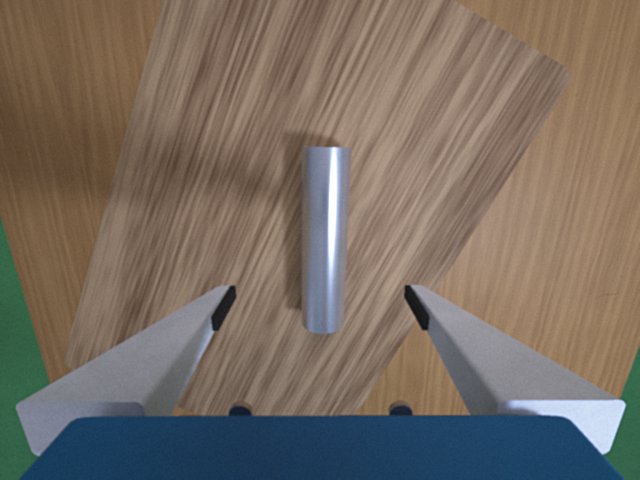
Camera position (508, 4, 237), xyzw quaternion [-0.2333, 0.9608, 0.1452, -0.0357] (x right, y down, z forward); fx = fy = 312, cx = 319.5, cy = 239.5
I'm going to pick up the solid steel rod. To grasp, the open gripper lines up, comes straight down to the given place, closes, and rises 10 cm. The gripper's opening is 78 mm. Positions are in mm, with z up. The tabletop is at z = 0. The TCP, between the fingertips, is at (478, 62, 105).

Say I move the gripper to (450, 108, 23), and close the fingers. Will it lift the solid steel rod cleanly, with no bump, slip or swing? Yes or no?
No

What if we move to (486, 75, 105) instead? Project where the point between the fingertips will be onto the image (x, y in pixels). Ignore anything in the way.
(292, 306)

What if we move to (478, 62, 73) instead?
(320, 265)

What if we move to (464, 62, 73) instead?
(341, 275)

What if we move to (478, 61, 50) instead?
(320, 250)

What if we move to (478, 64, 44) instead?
(318, 252)

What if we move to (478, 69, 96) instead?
(313, 294)

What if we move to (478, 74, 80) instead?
(310, 287)

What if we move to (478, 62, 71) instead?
(320, 263)
